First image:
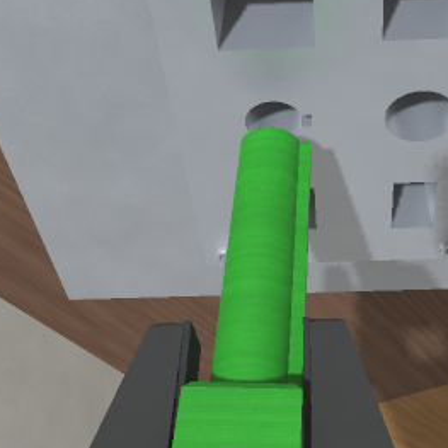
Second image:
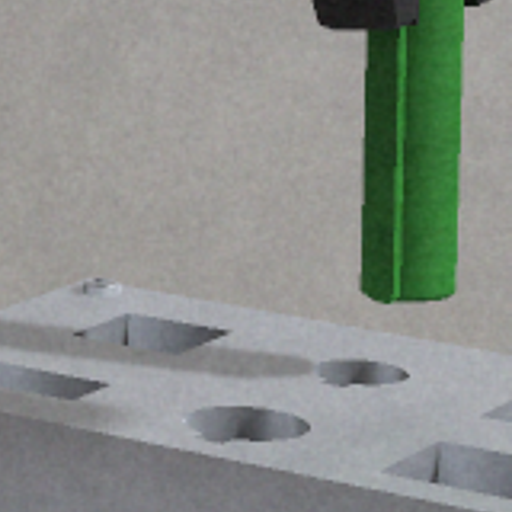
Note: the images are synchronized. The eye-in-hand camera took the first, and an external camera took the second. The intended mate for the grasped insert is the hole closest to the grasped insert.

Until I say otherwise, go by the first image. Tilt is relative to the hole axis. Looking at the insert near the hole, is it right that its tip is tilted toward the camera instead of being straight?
Yes

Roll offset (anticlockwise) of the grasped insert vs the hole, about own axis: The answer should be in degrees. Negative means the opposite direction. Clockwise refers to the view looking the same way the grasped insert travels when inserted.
0

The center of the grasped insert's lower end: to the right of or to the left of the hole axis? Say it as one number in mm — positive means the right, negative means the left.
-0.4

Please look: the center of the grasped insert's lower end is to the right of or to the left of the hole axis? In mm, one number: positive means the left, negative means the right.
0.4

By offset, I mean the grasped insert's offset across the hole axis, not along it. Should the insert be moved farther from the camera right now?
Yes

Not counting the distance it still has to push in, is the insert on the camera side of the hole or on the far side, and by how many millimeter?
On the camera side, 5.8 mm.
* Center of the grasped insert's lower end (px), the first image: (271, 143)
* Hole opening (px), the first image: (273, 122)
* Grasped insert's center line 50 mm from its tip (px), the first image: (245, 430)
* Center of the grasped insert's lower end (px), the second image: (407, 295)
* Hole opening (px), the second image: (359, 372)
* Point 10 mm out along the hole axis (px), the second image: (365, 297)
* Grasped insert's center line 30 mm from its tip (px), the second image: (413, 62)
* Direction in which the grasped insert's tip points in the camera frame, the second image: [0.03, 0.98, 0.20]
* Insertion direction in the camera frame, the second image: [-0.01, 0.96, 0.28]
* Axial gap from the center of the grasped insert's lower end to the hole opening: 11.3 mm
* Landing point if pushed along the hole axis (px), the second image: (400, 380)
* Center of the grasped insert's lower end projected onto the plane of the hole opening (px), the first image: (272, 102)
